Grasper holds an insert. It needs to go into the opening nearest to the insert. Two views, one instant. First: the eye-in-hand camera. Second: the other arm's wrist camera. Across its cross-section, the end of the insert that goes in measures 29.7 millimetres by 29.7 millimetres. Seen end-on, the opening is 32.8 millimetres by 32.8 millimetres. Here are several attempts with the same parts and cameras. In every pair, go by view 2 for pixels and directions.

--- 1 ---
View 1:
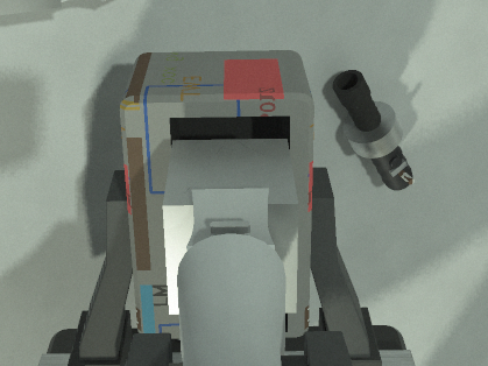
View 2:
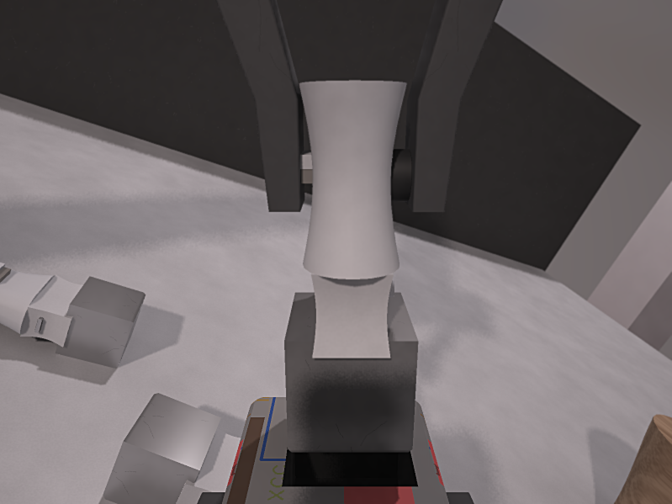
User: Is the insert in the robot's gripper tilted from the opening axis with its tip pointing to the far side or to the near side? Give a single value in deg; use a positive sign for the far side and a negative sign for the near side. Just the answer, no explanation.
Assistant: 0
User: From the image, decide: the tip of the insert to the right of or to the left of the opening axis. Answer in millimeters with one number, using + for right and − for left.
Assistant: 0.0
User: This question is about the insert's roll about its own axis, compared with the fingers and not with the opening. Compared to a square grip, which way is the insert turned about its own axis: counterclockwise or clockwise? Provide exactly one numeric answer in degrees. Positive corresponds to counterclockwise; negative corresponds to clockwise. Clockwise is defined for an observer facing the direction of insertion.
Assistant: 0
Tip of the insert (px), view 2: x=348, y=416
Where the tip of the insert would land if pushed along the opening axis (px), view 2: x=348, y=441
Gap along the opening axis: 8.0 mm

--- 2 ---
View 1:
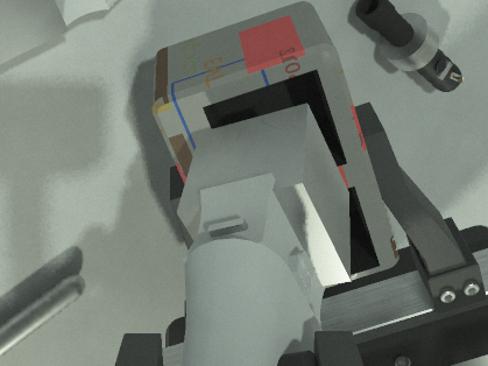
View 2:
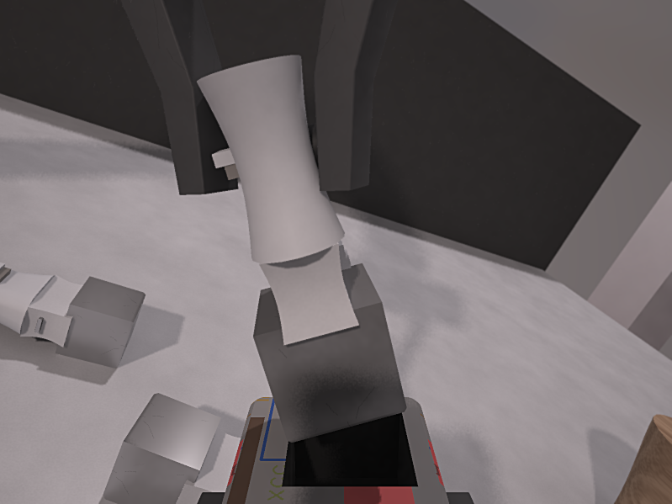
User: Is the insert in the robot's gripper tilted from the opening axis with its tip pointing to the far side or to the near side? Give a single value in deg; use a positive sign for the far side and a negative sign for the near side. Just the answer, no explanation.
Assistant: 1
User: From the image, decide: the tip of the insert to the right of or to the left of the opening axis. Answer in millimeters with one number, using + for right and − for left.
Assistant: -1.8
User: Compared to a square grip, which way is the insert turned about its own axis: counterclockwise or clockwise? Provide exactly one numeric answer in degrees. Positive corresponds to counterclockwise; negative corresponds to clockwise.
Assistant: 23
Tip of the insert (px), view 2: x=341, y=394
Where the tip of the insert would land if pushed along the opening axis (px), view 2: x=341, y=435
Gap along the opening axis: 13.1 mm
